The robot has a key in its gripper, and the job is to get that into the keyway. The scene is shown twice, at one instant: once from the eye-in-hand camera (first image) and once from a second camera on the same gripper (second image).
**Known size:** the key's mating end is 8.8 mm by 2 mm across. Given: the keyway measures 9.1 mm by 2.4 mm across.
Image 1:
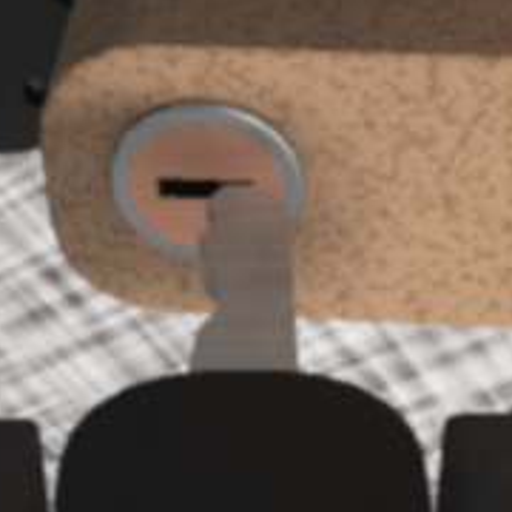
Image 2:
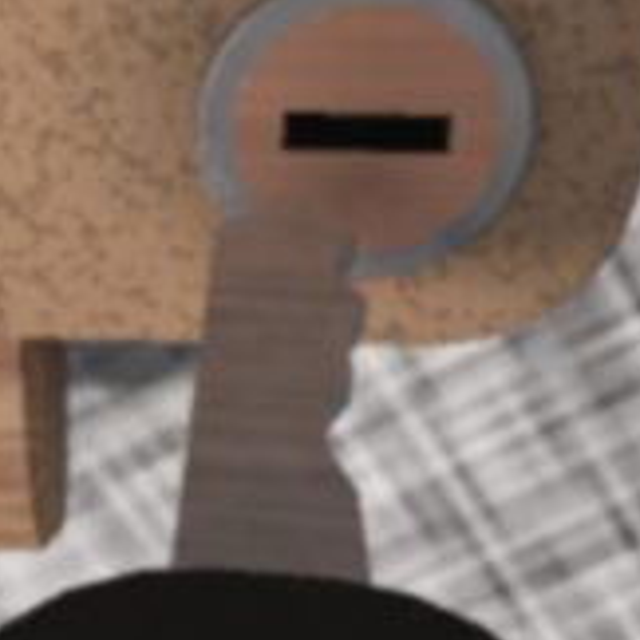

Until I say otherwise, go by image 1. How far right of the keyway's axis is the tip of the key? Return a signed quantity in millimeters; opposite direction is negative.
3.1

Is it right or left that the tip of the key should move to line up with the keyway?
Left

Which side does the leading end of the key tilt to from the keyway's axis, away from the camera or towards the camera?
Away

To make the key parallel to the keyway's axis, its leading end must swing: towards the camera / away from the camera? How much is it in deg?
Towards, 9°

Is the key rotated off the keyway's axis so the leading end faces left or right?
Left

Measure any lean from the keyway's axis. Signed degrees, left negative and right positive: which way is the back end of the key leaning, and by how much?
+4°

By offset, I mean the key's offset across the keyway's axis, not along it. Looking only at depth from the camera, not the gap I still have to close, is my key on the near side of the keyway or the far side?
It's on the near side.

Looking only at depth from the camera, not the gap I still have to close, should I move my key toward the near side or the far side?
Toward the far side.

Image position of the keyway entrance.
[205, 189]

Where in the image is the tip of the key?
[239, 194]

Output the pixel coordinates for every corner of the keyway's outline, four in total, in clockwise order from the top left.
[156, 177], [254, 181], [254, 201], [158, 197]

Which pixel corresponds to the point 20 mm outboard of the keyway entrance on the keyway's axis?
[181, 337]

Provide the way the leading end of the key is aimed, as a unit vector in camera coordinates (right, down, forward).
[0.00, -0.64, 0.77]

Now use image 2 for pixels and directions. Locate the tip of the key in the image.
[302, 213]

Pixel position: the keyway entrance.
[366, 132]

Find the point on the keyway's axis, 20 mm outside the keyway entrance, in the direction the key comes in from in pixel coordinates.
[404, 318]

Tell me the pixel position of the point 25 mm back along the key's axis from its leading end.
[276, 546]

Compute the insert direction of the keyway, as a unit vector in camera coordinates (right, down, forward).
[0.00, -0.50, 0.87]

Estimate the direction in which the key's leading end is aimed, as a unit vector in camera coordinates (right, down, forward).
[0.10, -0.61, 0.79]

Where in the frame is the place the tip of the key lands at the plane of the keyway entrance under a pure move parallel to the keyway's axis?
[297, 178]

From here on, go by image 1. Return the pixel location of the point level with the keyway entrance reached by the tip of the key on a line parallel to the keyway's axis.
[243, 166]
